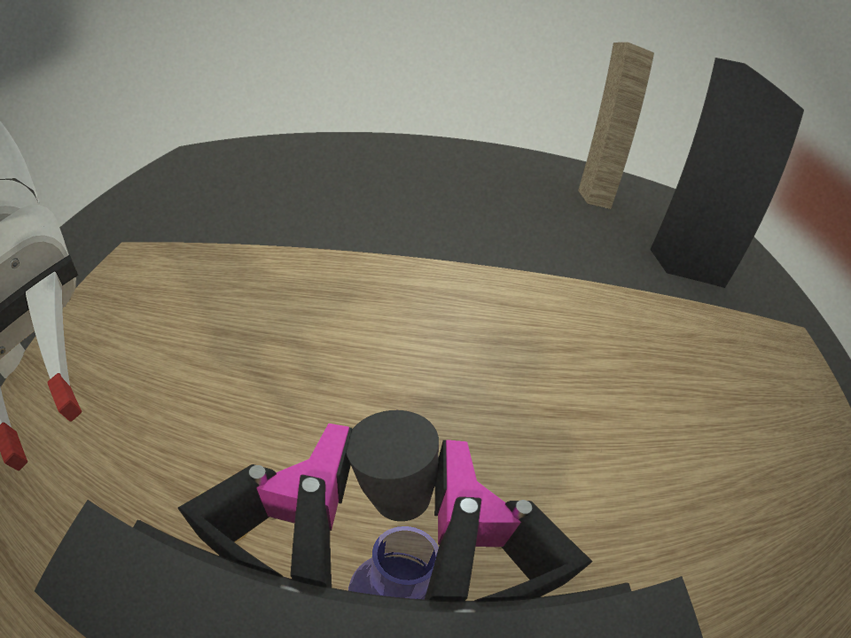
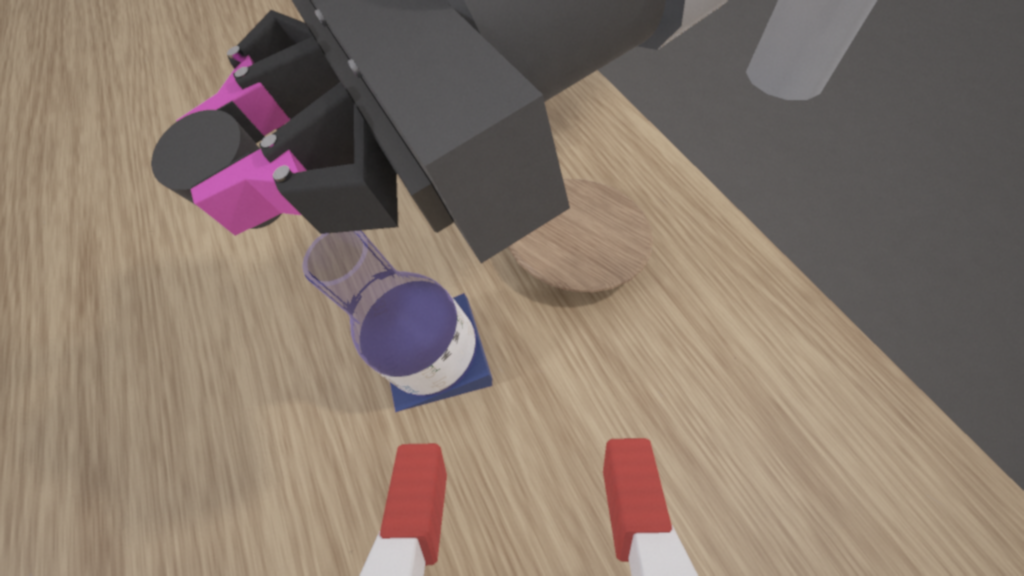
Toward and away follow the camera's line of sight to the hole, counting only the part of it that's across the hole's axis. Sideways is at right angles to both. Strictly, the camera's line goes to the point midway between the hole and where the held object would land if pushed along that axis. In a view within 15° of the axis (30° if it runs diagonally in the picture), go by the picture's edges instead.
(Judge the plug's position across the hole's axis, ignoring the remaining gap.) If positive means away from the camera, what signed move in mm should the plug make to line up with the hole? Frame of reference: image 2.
+5.0 mm
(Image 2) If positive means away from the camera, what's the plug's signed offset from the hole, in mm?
-5.0 mm
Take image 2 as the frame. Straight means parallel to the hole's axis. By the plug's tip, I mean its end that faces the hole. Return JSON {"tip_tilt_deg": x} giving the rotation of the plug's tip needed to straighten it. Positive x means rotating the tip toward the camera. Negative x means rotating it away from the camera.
{"tip_tilt_deg": 11}
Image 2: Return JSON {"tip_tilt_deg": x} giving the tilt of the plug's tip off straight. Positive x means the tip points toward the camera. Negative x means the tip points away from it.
{"tip_tilt_deg": -11}
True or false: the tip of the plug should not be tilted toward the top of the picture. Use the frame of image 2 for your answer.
True
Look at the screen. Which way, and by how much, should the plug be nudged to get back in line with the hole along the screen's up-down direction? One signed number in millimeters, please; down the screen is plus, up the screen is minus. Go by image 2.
-5.2 mm
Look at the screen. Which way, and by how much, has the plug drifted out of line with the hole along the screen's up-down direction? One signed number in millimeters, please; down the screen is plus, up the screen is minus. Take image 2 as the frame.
+5.2 mm
